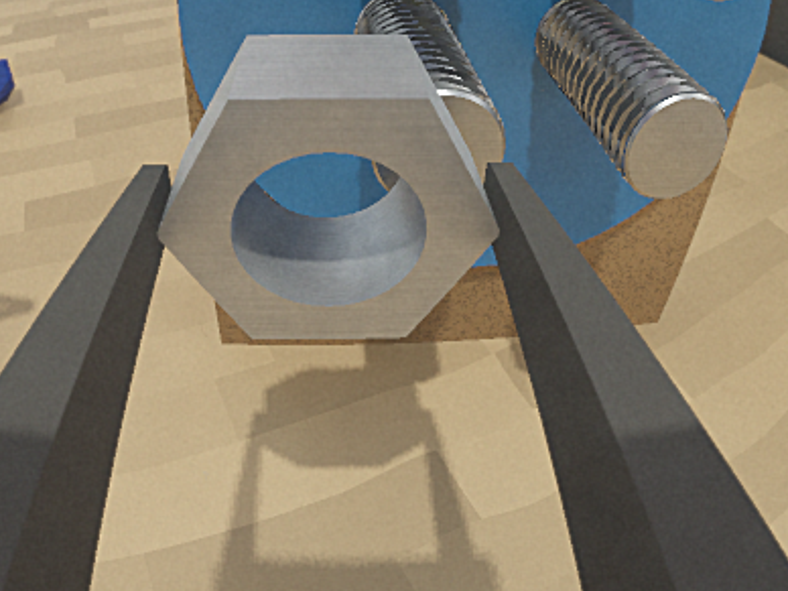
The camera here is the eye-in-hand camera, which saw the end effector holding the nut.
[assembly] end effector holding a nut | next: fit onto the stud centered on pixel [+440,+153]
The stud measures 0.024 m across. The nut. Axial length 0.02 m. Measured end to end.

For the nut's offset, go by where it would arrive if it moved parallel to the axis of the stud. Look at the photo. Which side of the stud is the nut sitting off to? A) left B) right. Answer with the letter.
A

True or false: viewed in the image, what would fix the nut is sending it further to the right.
True

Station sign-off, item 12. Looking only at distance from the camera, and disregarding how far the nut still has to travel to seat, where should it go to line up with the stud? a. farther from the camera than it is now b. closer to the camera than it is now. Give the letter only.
a
